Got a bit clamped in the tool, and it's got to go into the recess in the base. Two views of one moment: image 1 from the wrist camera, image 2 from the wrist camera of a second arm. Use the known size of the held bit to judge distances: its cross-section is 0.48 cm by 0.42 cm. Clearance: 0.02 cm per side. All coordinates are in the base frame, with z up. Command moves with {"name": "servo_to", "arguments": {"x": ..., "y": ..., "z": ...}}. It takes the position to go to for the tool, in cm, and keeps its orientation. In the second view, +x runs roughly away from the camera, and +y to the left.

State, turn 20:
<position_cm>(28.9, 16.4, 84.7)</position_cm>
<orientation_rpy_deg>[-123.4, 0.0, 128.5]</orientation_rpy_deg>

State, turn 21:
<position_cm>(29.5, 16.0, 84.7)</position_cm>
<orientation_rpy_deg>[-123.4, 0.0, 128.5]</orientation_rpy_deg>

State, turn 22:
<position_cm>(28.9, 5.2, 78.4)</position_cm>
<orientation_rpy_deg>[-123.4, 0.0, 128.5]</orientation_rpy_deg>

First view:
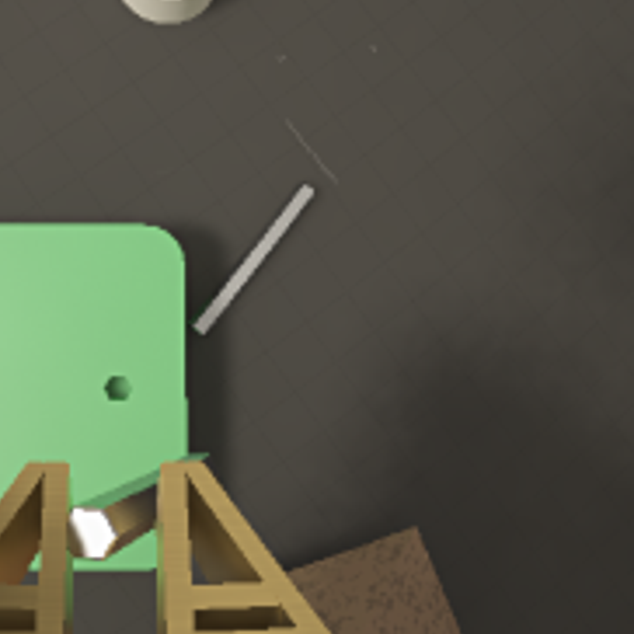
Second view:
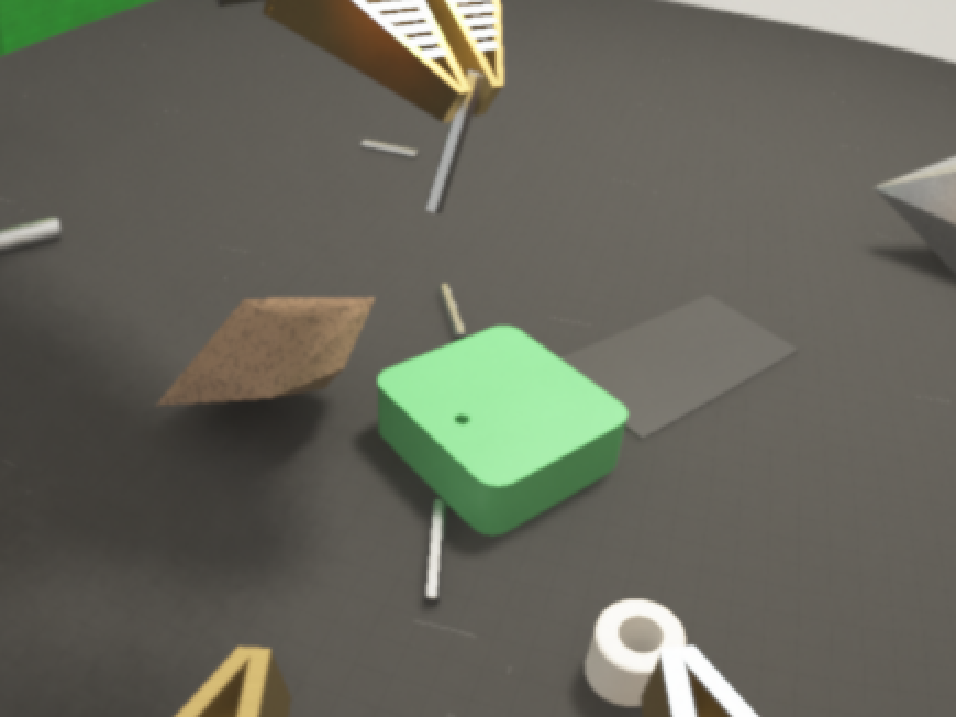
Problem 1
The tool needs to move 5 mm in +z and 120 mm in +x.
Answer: {"name": "servo_to", "arguments": {"x": 40.9, "y": 5.2, "z": 78.9}}
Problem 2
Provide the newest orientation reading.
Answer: [-123.4, 0.0, 128.5]
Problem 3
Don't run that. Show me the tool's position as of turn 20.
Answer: (28.9, 16.4, 84.7)
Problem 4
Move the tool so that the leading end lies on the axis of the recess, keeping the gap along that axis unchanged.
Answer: {"name": "servo_to", "arguments": {"x": 28.9, "y": 4.1, "z": 78.4}}
